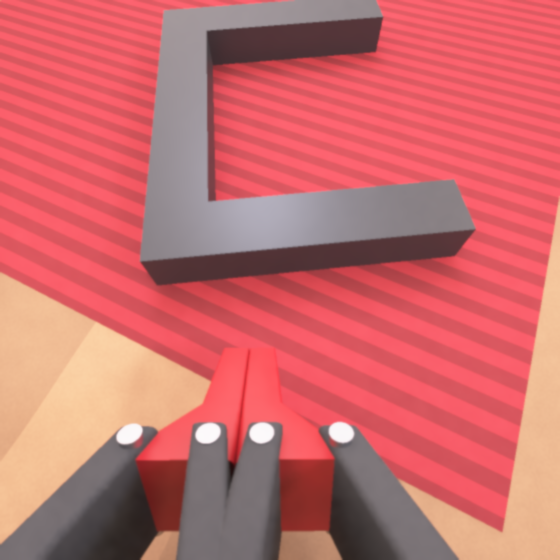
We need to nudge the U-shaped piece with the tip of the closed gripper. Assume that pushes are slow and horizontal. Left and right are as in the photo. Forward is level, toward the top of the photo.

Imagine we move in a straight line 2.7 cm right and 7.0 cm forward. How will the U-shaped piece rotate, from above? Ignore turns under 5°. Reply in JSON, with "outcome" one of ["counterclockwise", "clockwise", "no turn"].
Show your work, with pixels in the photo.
The push goes from (251, 381) to (330, 190).
In the photo, it goes mostly up.
The center of mass is at (252, 115). Projected to the push's height, it's at (252, 110).
The push's line passes right of the center of mass.
Pushing up, right of the center of mass, turns it counterclockwise.
Answer: {"outcome": "counterclockwise"}

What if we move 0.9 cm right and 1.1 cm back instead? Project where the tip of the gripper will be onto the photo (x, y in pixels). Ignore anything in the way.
(285, 422)

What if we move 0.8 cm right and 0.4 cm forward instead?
(278, 367)

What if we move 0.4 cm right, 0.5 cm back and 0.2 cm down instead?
(267, 399)
